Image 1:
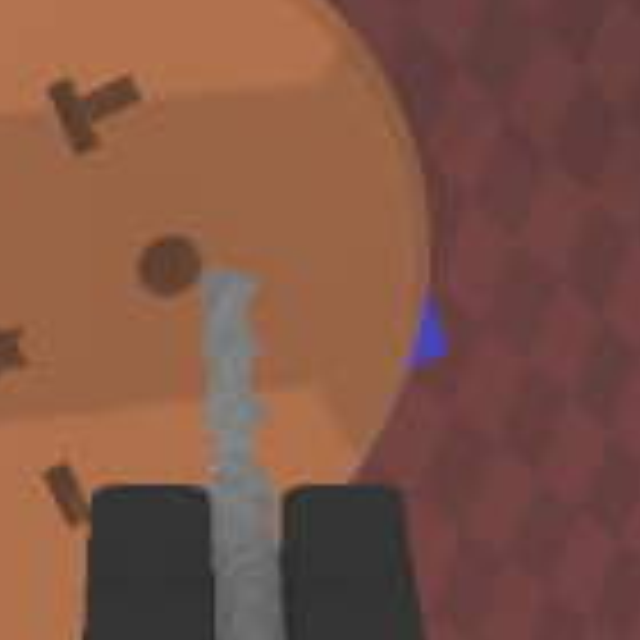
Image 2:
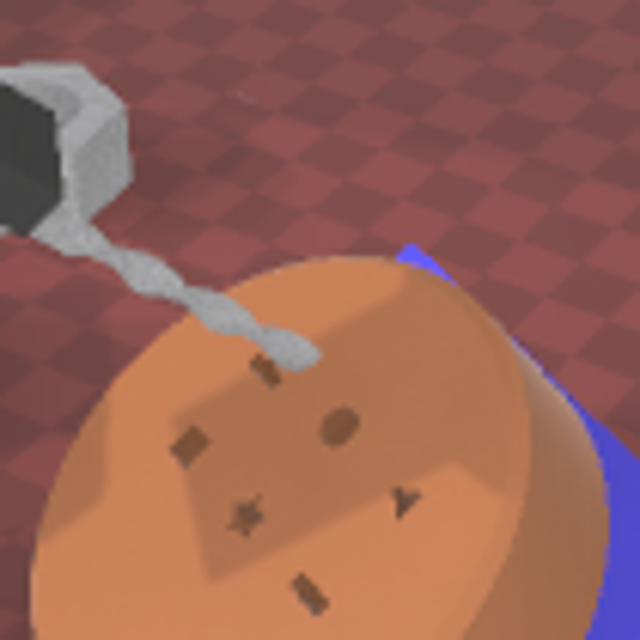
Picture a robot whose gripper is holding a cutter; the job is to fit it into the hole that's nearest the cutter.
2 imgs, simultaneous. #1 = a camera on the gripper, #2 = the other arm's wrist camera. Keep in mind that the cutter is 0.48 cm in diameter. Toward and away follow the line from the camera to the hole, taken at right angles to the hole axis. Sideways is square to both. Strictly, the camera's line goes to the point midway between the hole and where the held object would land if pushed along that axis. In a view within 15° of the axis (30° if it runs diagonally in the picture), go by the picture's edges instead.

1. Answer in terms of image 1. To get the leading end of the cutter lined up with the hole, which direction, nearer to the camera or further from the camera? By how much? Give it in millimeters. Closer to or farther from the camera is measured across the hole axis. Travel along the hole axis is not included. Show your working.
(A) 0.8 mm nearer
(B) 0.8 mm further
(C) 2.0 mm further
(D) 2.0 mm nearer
Image 1: leading end at (229, 280), hole at (170, 266)
Image 2: leading end at (308, 360), hole at (339, 426)
Let g be the gap along the axis, d the offset away from image 1's camera, and s the offset to the right in image 1
s ≈ 3.7 mm
In image 1 it looks 3.7 mm out along the axis: 0.52 g + 0.86 d - 0.01 s = 3.7
In image 2 it looks 8.8 mm out along the axis: 0.69 g - 0.73 d + 0.05 s = 8.8
Solving: g = 10.4 mm, d = -2.0 mm
Answer: C
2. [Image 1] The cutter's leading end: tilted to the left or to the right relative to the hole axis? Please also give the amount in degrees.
Right, 12°
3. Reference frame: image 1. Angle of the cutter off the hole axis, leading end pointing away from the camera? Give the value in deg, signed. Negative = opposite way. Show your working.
Leading end at (229, 280)
50 mm back along its center line: (245, 576)
If it were straight, that would be at (438, 602)
The difference has a component of 106.5 px nearer to the camera
At about 11.24 px/mm, that's 106.5 / 11.24 = 9.5 mm
Its back end leans asin(9.5 / 50) = 11° that way, so its leading end points further from the camera
Answer: 11
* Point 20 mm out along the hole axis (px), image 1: (236, 374)
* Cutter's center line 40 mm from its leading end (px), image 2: (65, 231)
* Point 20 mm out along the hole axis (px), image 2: (259, 353)
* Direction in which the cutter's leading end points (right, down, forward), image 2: [0.74, 0.38, 0.55]
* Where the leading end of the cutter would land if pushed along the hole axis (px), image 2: (348, 398)
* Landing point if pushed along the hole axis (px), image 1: (195, 227)
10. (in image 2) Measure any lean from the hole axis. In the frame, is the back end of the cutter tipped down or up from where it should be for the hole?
down
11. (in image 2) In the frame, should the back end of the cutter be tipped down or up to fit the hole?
up
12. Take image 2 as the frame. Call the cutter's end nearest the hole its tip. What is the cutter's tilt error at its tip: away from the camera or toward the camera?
The tip is off by 10° toward the camera.
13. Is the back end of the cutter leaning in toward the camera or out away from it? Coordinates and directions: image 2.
away
